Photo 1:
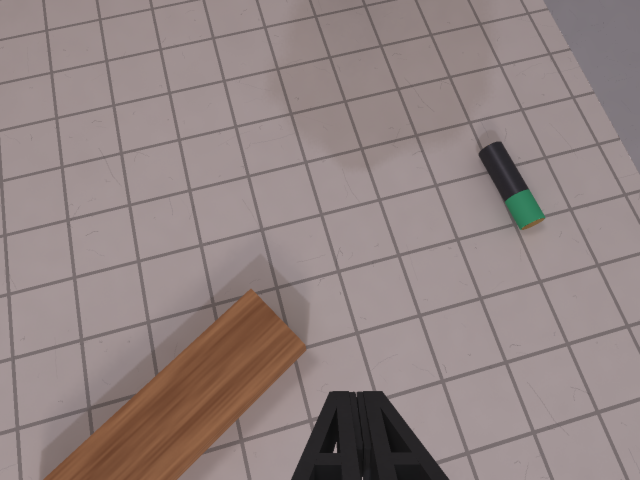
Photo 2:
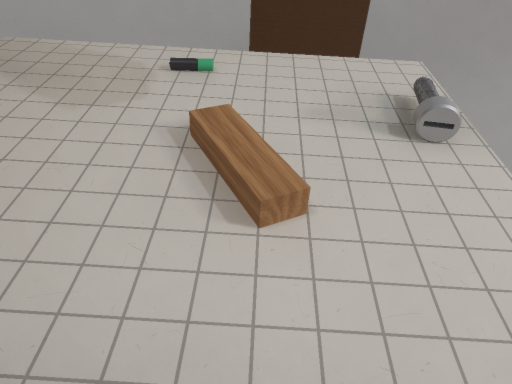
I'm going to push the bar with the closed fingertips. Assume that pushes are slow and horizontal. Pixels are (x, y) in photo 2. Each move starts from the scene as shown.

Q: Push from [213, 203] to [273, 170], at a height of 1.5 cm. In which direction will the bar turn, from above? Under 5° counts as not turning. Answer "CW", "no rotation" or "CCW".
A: CCW

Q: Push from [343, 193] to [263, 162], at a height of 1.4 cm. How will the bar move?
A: It slides, and turns clockwise by about 10° (seen from above).

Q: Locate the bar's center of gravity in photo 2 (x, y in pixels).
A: [241, 156]

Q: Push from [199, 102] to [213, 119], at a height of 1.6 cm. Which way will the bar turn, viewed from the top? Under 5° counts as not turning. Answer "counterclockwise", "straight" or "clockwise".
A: straight

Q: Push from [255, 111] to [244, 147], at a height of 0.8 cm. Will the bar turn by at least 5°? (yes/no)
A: yes
